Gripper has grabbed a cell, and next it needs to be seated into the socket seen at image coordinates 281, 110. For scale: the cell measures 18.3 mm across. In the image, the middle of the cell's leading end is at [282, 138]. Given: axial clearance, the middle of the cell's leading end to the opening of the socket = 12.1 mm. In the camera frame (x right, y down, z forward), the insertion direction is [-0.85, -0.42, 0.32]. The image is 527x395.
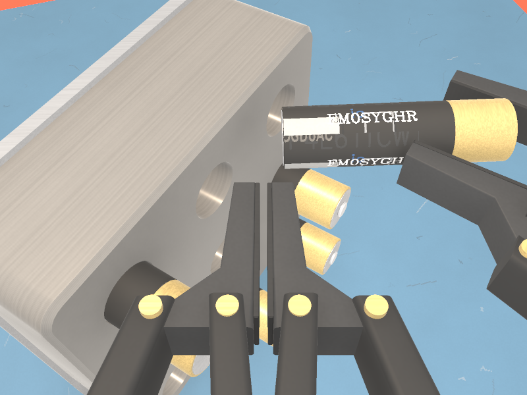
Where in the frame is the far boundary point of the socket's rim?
[289, 114]

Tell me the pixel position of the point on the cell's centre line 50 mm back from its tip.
[452, 131]

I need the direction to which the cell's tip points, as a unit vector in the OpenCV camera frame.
[-1.00, 0.03, 0.02]

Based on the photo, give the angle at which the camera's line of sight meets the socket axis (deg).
69°

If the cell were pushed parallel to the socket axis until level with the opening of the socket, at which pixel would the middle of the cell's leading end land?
[247, 122]

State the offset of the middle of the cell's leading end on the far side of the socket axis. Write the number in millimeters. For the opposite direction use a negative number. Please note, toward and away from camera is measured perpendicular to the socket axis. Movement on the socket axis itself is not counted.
-21.8

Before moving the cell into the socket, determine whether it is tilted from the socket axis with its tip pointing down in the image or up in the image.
down

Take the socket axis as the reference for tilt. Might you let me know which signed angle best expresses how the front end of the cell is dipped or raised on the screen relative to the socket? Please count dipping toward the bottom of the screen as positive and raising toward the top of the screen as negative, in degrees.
+25°

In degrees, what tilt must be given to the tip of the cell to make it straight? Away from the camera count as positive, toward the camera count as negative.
+22°

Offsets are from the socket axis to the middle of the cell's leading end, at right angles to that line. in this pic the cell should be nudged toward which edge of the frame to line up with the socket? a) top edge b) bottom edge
a

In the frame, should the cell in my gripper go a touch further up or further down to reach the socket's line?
up
